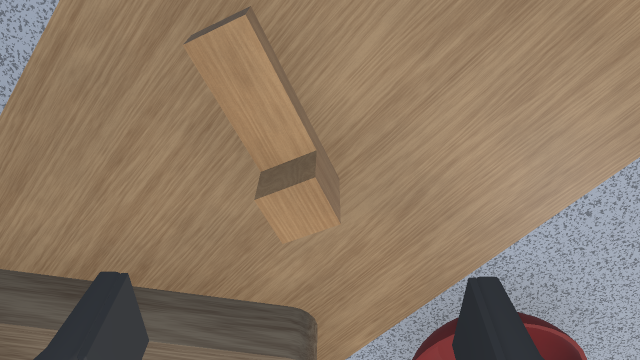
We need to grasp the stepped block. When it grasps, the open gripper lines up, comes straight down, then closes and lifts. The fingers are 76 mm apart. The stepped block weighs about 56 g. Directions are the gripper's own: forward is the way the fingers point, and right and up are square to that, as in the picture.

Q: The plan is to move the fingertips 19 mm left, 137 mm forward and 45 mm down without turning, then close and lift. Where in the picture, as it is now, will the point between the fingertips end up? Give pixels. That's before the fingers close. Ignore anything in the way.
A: (279, 167)

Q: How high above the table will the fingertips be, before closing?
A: 22 mm

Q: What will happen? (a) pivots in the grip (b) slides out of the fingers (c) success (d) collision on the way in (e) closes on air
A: c

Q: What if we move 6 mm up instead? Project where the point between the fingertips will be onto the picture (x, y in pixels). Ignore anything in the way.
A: (298, 293)

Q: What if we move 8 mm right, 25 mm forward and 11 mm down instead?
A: (330, 268)

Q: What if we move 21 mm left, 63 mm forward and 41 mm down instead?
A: (258, 257)

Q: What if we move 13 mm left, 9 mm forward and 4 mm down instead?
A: (251, 294)
